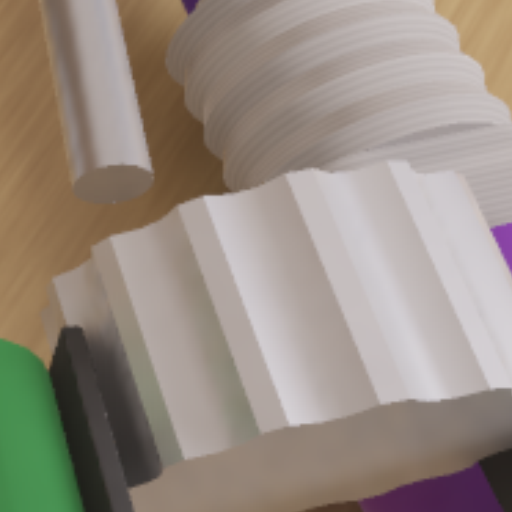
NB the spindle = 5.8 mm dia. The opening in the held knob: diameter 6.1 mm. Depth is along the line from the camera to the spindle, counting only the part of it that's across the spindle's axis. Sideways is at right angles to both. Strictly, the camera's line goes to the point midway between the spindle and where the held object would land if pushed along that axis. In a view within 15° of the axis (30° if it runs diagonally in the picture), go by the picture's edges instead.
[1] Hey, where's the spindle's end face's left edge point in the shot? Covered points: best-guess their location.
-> [72, 191]
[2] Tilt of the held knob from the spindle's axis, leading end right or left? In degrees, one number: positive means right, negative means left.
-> -7
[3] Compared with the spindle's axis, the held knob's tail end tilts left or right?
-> Right
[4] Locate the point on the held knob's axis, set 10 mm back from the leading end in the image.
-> [304, 404]
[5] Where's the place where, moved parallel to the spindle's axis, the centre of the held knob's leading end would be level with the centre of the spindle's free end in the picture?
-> [220, 148]
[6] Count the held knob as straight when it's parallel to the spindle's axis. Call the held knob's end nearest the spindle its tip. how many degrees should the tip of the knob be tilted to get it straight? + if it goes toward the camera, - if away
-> -7°
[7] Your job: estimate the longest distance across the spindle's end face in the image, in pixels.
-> 82 px
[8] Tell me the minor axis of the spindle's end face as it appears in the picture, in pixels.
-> 38 px
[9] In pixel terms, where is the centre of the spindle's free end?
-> [112, 184]
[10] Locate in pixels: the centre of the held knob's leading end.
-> [248, 260]
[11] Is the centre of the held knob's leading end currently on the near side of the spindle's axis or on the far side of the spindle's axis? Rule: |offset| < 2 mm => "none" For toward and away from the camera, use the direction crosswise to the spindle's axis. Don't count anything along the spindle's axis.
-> Near side
